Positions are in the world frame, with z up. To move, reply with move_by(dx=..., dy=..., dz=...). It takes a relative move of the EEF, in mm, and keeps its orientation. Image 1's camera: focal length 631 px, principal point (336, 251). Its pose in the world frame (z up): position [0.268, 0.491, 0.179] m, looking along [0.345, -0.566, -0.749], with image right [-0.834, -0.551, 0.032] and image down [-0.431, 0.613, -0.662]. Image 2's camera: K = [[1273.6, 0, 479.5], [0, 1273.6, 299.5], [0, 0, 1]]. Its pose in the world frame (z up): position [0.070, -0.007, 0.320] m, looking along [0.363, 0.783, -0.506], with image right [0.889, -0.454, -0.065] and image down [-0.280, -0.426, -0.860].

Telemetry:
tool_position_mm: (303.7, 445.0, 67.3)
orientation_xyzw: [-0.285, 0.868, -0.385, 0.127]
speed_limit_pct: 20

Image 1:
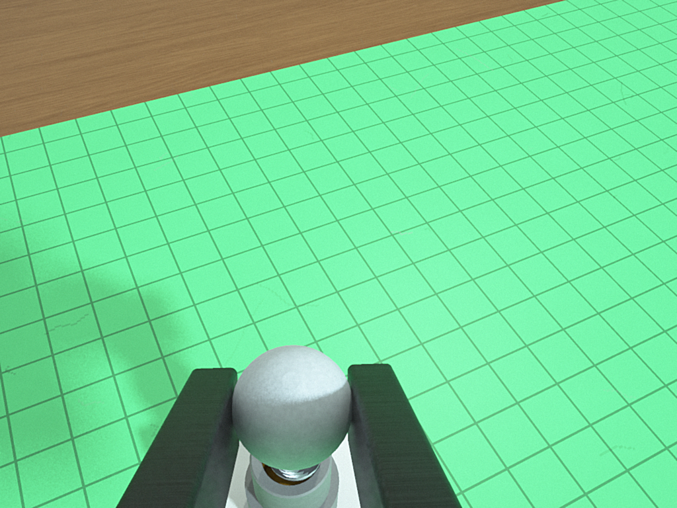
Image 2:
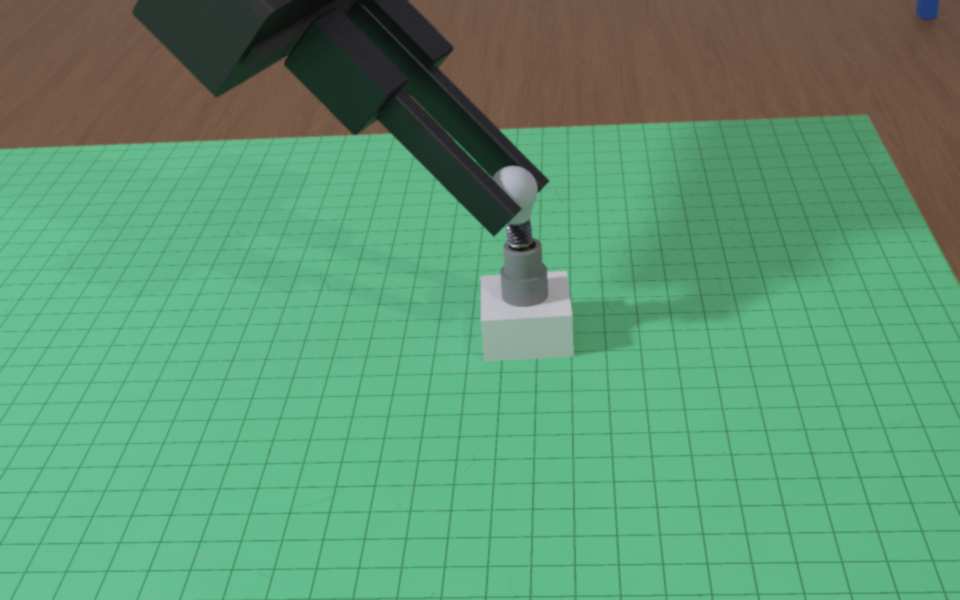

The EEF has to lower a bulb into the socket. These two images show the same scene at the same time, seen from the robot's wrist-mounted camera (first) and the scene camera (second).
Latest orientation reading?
[-0.285, 0.868, -0.385, 0.127]
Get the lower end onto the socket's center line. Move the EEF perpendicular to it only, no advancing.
move_by(dx=0.9, dy=0.3, dz=0.0)
